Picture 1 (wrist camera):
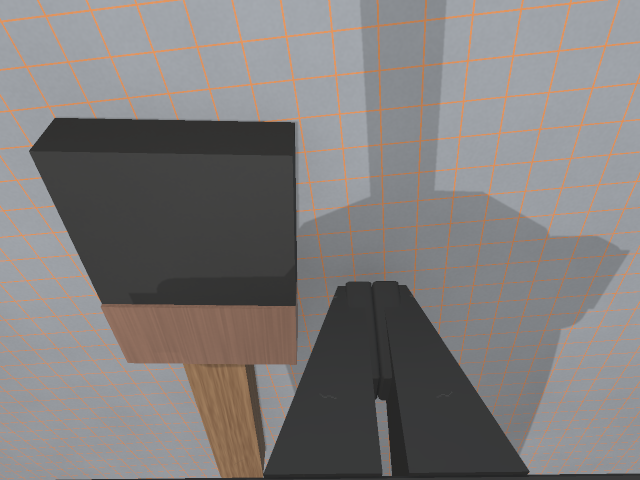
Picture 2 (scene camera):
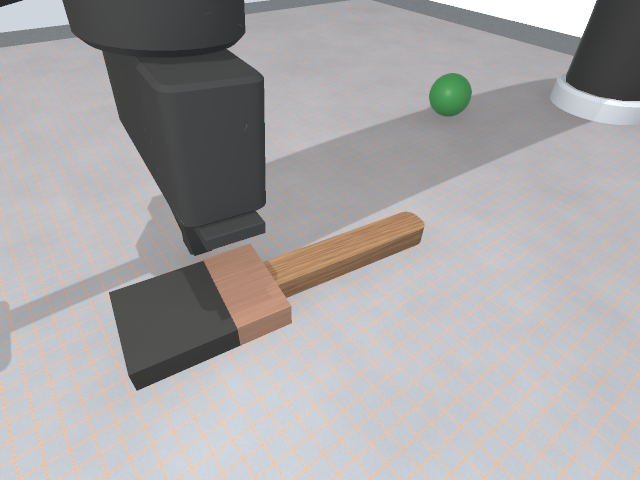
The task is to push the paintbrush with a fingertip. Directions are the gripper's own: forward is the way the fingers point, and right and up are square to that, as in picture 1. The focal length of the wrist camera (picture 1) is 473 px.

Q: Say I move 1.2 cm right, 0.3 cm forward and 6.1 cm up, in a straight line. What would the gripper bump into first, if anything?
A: Nothing

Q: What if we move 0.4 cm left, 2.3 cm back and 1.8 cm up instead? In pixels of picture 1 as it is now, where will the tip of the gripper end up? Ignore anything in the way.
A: (367, 334)
